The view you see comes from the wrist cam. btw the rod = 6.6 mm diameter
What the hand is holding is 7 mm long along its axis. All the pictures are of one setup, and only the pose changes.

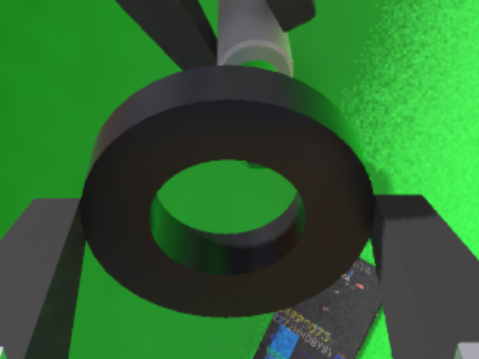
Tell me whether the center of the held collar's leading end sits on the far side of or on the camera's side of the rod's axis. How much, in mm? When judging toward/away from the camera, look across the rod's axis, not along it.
2.7 mm to the far side
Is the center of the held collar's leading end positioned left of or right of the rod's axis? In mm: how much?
4.7 mm left
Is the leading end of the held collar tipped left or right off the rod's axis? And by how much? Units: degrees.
0°

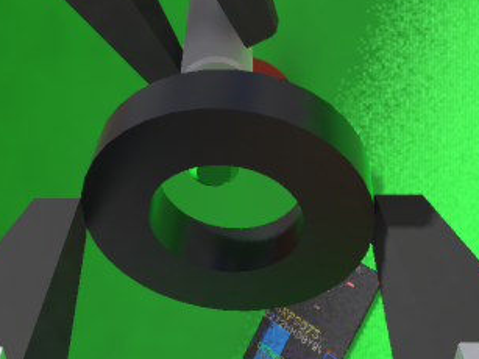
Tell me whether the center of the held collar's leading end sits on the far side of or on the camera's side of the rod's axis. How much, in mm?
0.9 mm to the camera's side
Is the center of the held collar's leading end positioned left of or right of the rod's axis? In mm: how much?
2.2 mm right
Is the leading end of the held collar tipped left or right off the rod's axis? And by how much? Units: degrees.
5° right

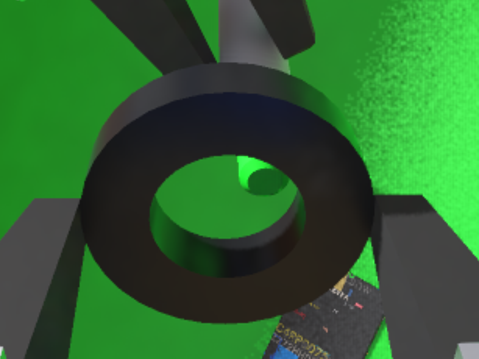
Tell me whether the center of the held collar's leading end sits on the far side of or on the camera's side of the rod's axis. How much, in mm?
1.0 mm to the camera's side
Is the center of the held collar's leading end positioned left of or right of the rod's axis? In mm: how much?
5.0 mm left
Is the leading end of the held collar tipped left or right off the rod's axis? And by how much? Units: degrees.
1° left
